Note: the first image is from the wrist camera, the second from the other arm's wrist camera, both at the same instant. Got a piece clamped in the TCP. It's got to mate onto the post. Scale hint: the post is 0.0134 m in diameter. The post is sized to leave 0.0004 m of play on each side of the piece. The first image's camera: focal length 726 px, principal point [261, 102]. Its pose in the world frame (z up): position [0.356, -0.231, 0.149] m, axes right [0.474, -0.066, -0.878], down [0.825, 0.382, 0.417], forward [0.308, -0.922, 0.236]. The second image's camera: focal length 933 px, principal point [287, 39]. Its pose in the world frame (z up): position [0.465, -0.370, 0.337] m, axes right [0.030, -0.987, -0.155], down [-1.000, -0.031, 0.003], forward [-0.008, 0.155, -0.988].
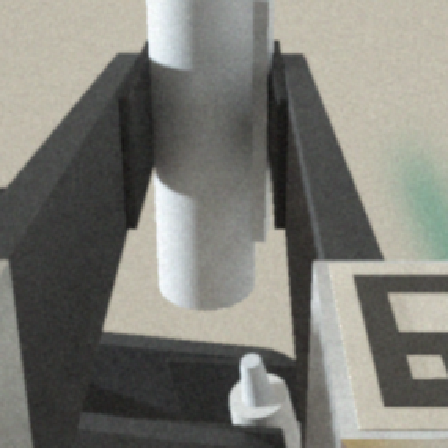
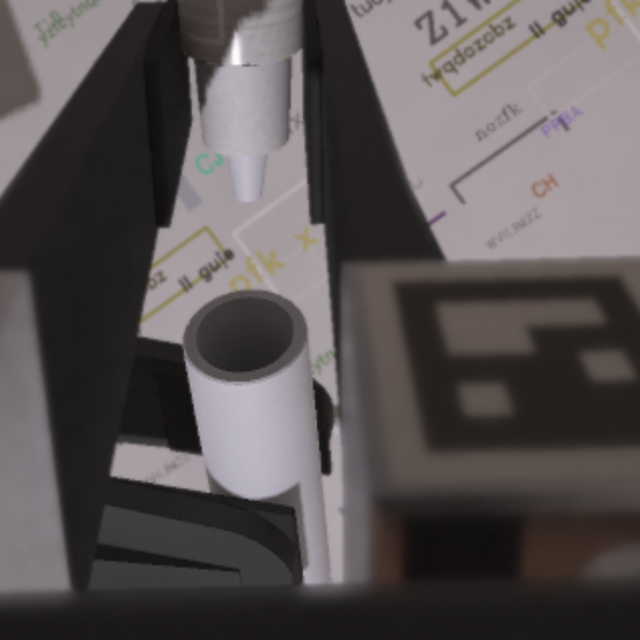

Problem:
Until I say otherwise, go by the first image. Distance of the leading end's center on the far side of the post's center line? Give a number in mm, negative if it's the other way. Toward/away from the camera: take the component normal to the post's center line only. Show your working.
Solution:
The first image: leading end at [207, 282], post at [250, 360]
The second image: leading end at [244, 333], post at [248, 195]
Let g be the gap along the axis, d the offset away from the first image's camera, and s the offset to the right in the first image
s ≈ -4.5 mm
In the first image it looks 15.7 mm out along the axis: 0.76 g + 0.65 d + 0.01 s = 15.7
In the second image it looks -1.2 mm across the axis (right is positive): 0.89 d + 0.45 s = -1.2
Solving: g = 19.9 mm, d = 0.9 mm
=> 0.9

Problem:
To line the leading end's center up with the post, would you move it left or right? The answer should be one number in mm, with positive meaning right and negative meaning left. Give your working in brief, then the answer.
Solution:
Leading end at [207, 282], post at [250, 360]
Gap along the axis ≈ 19.9 mm
Pushed straight on, it lands at [227, 363]
Its miss has a component of 22.9 px left
Scale that way ≈ 5.03 px/mm
Offset = 22.9 / 5.03 = 4.6 mm
=> 4.6

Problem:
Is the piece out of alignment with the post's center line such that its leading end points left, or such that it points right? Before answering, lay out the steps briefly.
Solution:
Leading end at [207, 282]
50 mm back along its center line: [203, 26]
If it were straight, that would be at [147, 32]
The difference has a component of 56.3 px right
At about 6.07 px/mm, that's 56.3 / 6.07 = 9.3 mm
Its back end leans asin(9.3 / 50) = 11° that way, so its leading end points left
=> left

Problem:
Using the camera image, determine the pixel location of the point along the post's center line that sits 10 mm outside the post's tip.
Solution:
[241, 320]

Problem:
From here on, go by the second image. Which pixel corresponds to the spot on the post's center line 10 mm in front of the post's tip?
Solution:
[250, 256]

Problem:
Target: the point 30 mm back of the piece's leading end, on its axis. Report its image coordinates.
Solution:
[264, 468]

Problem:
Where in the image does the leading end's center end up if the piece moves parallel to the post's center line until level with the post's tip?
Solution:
[239, 210]

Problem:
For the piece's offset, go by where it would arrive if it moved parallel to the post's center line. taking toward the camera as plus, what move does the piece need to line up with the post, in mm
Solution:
-4.5 mm

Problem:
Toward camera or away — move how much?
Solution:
4.5 mm away from the camera.
